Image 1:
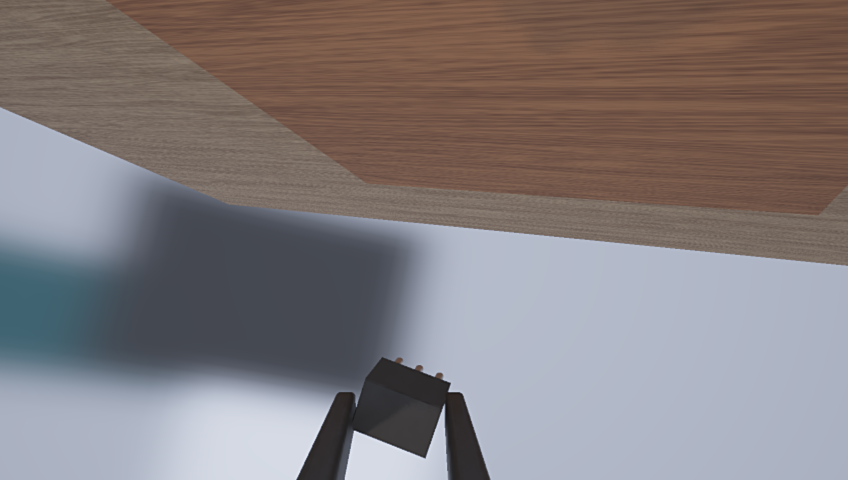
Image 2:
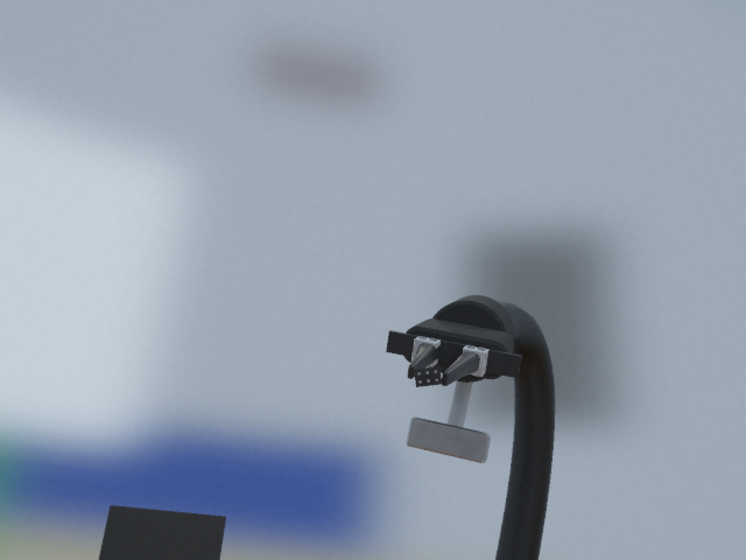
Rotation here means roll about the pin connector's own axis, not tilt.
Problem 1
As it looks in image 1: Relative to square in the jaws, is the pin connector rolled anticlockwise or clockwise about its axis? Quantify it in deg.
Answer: 18 deg clockwise

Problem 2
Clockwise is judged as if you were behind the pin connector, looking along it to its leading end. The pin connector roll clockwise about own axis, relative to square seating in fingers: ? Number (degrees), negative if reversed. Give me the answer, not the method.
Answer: +18

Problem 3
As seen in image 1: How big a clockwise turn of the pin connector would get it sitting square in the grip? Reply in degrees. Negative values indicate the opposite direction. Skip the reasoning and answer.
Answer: -18
